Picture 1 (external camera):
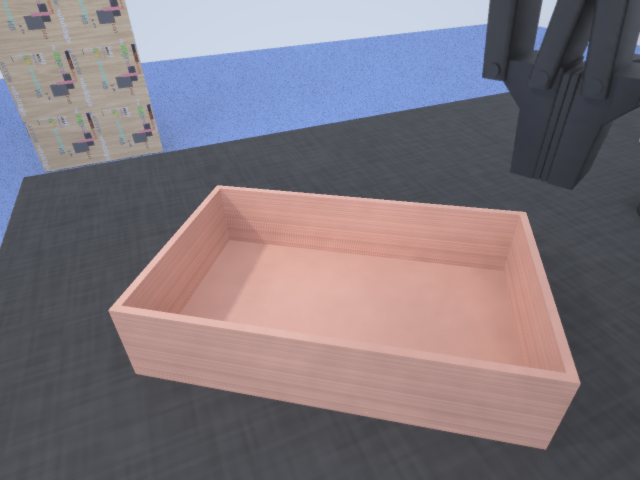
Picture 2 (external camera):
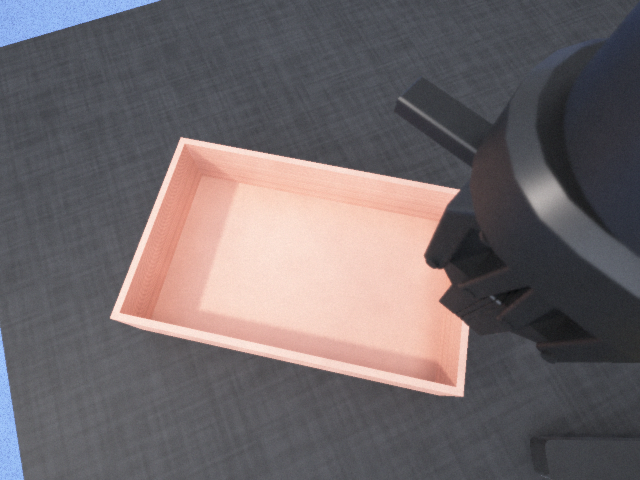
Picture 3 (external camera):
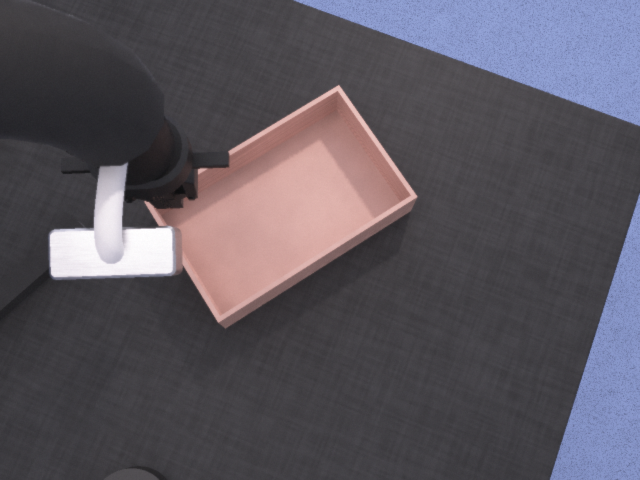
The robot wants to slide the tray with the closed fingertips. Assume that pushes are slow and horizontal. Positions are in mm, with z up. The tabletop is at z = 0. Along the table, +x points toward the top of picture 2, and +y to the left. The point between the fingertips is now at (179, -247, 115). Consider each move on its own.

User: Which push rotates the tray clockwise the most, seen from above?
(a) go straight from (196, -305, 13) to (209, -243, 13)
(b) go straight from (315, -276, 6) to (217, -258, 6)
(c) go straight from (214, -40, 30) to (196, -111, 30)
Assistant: (b)

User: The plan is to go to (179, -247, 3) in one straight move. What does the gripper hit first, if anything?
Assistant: The tray
